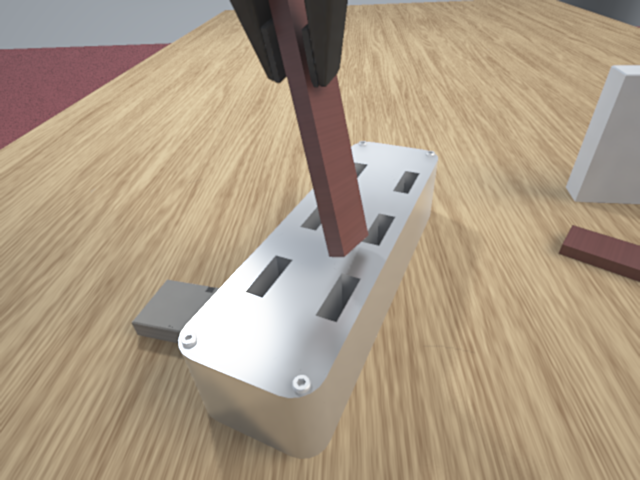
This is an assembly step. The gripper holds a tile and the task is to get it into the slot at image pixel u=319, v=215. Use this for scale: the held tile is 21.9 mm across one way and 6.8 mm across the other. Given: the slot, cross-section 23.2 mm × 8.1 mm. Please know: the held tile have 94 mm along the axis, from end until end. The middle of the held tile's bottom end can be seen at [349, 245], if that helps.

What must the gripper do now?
Tilt the tile's tail end 10° right and 19° closer to the camera, pivoting on its tip. Twist it 3° counterclockwise, as seen from its tail end. Shift the tile 13 mm left and 32 mm farther from the camera. Then slide it straight in.
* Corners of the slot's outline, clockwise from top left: [321, 201], [336, 204], [315, 230], [299, 226]
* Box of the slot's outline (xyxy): [299, 201, 336, 230]
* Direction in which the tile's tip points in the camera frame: [0.22, 0.92, 0.32]
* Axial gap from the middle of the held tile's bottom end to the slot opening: 7 mm
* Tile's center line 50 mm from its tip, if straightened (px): [348, 122]
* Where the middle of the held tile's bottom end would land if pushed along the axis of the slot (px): [349, 258]
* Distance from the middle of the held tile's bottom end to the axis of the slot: 35 mm
